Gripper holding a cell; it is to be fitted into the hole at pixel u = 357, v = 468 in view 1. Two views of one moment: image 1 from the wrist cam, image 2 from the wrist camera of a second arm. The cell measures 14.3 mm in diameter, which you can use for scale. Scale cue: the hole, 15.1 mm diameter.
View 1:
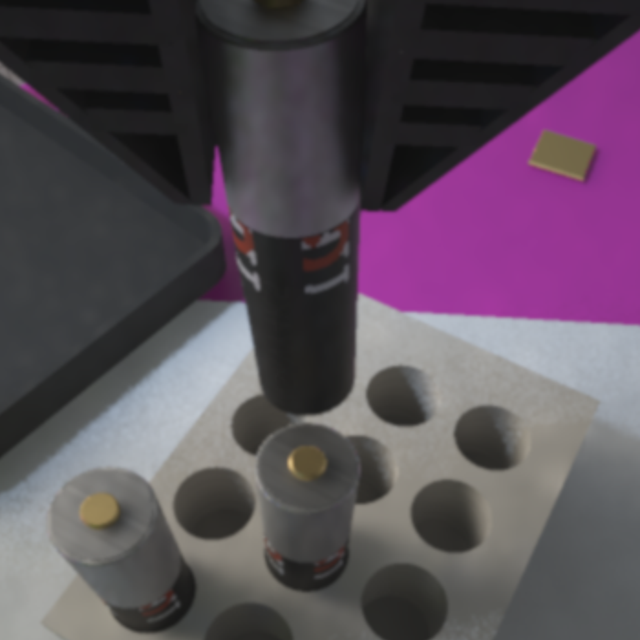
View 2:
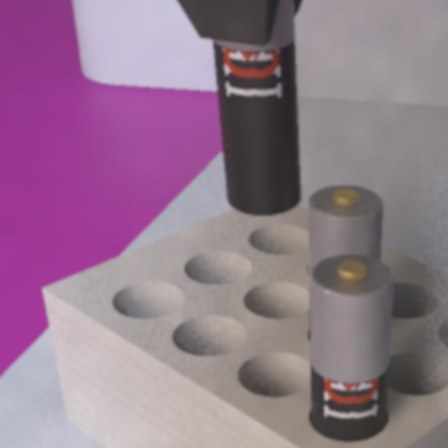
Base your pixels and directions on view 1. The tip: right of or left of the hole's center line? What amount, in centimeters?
0.96 cm left
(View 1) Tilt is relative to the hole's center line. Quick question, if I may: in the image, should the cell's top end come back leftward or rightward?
It should come back 3° rightward.
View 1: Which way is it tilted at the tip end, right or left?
right
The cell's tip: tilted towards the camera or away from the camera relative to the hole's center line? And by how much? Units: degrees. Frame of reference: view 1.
0°
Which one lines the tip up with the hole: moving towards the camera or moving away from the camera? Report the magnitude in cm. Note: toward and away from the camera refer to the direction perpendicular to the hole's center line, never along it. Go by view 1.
0.16 cm away
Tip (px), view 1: (307, 377)
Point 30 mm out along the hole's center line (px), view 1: (372, 370)
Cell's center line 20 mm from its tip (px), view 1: (299, 275)
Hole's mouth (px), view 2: (278, 300)
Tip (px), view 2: (264, 199)
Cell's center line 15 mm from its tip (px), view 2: (259, 126)
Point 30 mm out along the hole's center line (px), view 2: (274, 173)
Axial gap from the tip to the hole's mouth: 2.90 cm
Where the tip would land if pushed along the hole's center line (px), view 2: (269, 324)
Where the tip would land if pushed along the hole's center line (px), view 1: (306, 472)
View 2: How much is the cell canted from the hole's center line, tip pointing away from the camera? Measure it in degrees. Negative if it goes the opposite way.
+3
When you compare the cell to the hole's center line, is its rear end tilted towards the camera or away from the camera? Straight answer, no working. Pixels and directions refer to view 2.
Towards
